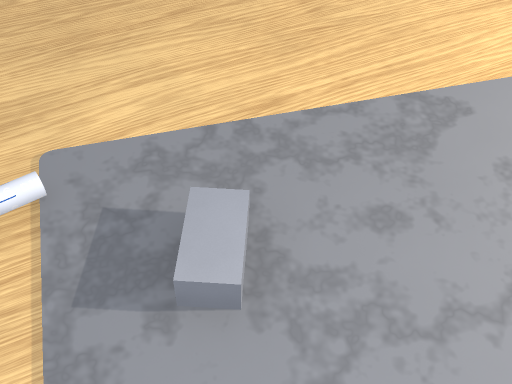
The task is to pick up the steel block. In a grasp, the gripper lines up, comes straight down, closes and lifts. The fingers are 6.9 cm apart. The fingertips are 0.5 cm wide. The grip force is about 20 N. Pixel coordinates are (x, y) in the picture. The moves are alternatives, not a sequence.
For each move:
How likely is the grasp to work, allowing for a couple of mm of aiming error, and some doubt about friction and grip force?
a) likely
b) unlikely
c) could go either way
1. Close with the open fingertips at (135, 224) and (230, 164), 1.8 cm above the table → b
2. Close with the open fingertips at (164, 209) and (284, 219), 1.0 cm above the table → a
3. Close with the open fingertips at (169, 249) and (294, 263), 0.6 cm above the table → a
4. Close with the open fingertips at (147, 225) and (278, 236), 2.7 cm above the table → b
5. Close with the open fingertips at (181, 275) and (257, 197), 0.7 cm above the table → b
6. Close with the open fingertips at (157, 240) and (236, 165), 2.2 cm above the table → b
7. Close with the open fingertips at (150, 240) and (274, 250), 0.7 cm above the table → a
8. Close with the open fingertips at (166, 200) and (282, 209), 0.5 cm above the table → c
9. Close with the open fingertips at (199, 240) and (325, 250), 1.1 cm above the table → b
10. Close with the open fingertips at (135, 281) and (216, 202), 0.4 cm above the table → b
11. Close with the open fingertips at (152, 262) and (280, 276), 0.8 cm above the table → a
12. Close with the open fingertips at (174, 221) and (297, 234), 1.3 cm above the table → a
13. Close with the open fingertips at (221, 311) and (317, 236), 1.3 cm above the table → b
